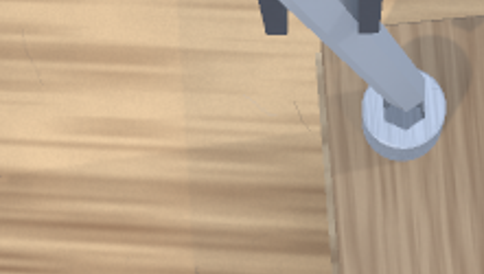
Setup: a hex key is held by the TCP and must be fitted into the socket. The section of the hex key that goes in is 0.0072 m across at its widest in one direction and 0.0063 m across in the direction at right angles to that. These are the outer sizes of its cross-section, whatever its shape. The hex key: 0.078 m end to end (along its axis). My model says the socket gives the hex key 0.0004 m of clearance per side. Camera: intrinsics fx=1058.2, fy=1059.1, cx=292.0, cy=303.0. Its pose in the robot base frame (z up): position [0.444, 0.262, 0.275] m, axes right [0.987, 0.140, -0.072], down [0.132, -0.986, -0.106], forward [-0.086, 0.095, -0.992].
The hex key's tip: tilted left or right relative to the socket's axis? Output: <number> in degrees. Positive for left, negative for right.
-11

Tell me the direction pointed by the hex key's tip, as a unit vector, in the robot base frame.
[0.19, 0.13, -0.97]

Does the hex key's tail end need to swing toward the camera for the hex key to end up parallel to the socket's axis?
No

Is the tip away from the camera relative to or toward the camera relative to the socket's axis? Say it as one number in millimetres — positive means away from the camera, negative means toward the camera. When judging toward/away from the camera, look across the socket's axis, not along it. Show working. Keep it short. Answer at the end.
Tip at (406, 90), socket at (403, 107)
Gap along the axis ≈ 11.8 mm
Pushed straight in, it lands at (404, 110)
Its miss has a component of 3.9 px toward the camera
Scale that way ≈ 5.51 px/mm
Offset = 3.9 / 5.51 = 0.7 mm
=> -0.7

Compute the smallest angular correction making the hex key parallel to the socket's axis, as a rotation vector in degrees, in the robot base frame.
[-8, 11, 0]

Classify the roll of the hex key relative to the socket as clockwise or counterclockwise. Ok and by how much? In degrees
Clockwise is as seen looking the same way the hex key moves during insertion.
Clockwise, 5°
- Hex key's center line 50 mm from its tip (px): (335, 12)
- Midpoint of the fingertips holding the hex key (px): (323, 2)
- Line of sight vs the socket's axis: 17°
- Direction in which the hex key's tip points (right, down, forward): [0.28, 0.00, 0.96]
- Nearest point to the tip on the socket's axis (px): (406, 86)
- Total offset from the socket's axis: 0.7 mm
